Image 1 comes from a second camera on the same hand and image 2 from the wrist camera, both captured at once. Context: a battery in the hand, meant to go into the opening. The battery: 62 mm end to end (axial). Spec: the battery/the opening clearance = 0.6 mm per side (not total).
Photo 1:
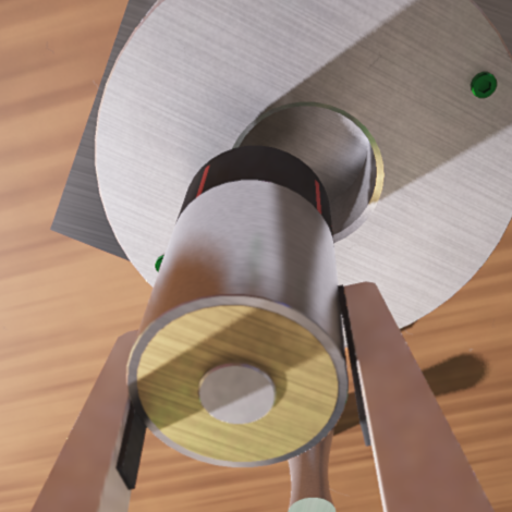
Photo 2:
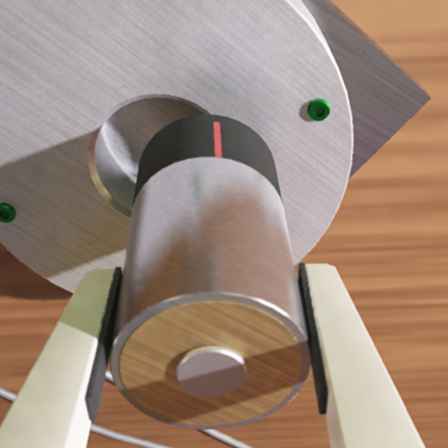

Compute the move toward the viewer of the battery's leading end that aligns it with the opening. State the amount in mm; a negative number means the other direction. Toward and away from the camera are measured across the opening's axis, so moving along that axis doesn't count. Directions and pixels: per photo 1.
4

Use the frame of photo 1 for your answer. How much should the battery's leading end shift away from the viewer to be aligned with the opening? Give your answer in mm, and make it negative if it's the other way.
-4

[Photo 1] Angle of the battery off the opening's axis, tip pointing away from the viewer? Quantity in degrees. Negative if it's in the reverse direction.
2

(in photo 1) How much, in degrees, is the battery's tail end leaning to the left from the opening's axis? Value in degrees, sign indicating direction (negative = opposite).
2

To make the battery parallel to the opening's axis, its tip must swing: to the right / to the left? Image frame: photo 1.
Left
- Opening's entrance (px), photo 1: [304, 180]
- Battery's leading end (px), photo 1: [257, 215]
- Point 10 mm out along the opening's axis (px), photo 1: [306, 198]
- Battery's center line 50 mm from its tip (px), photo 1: [242, 346]
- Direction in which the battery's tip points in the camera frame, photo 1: [0.01, -0.54, 0.84]
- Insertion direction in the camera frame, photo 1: [-0.01, -0.56, 0.83]
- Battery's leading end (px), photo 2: [207, 177]
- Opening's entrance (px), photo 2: [161, 164]
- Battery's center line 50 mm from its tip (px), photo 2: [210, 322]
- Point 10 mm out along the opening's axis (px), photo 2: [159, 183]
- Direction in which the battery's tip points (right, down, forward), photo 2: [-0.06, -0.62, 0.78]
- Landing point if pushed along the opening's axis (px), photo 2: [207, 158]
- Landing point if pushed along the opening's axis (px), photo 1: [257, 196]

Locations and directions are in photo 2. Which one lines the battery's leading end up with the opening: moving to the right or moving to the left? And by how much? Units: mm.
Left, 11 mm
